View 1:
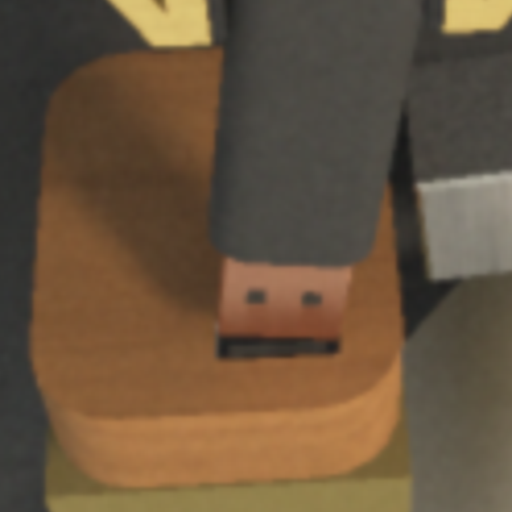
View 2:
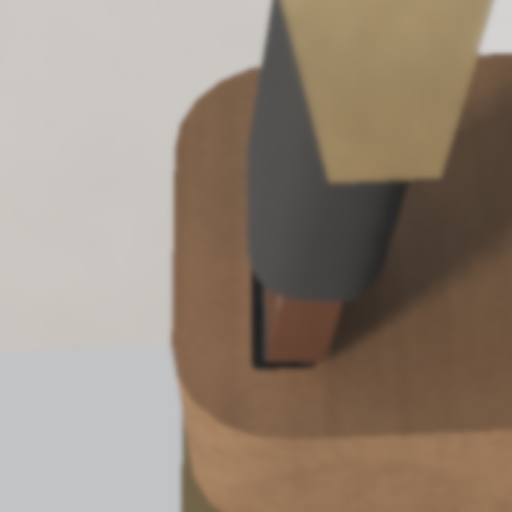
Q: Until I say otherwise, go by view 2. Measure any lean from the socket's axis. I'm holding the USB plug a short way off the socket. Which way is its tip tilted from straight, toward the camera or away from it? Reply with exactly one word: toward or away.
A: away

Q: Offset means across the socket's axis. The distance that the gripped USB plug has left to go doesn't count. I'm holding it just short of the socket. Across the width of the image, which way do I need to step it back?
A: To the left.

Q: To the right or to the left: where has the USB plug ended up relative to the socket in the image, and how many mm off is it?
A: To the right, 0.9 mm

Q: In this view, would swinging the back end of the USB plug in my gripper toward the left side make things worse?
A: No
